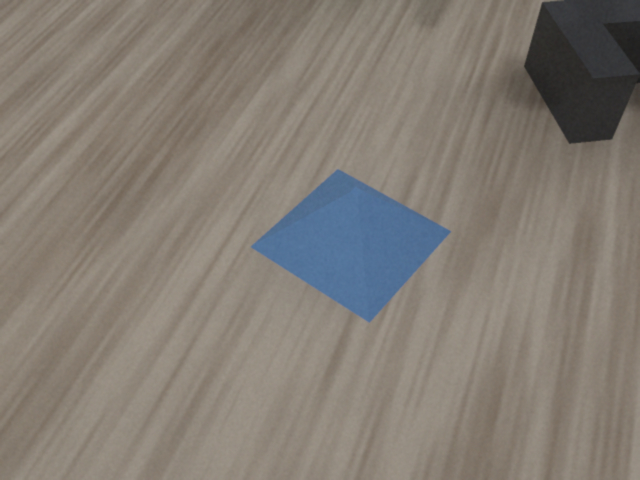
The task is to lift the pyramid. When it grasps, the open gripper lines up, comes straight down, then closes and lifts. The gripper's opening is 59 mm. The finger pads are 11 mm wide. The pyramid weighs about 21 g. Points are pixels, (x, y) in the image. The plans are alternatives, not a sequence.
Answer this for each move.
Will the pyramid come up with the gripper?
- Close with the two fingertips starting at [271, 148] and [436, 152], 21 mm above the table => No
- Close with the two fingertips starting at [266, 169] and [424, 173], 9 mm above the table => No
